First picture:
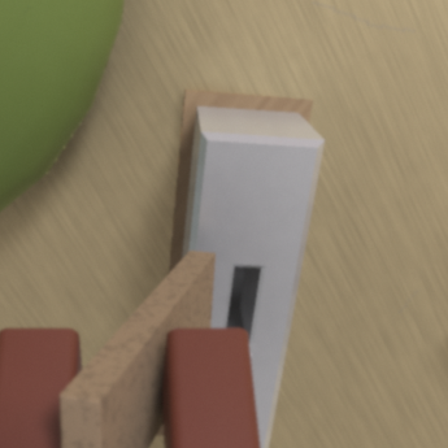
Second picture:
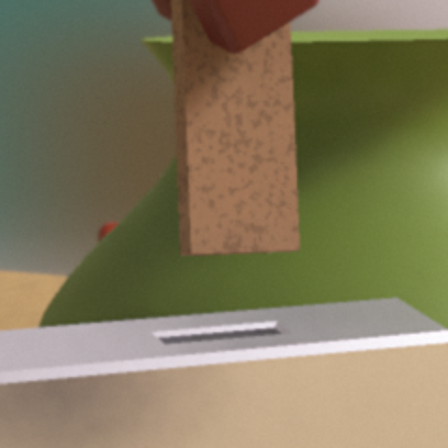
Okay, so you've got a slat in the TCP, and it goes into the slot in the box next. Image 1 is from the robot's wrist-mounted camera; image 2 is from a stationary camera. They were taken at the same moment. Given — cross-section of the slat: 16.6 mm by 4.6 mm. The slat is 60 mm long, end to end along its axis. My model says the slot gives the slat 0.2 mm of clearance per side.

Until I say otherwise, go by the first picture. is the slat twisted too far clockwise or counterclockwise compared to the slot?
counterclockwise
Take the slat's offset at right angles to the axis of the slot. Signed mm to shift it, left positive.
-7.2 mm
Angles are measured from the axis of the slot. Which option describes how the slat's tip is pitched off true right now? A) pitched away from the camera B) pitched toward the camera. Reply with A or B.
A
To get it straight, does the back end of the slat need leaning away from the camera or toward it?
Away from the camera
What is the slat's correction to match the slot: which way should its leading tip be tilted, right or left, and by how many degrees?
Left, 13 degrees
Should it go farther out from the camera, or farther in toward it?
Farther out from the camera, 7.5 mm.
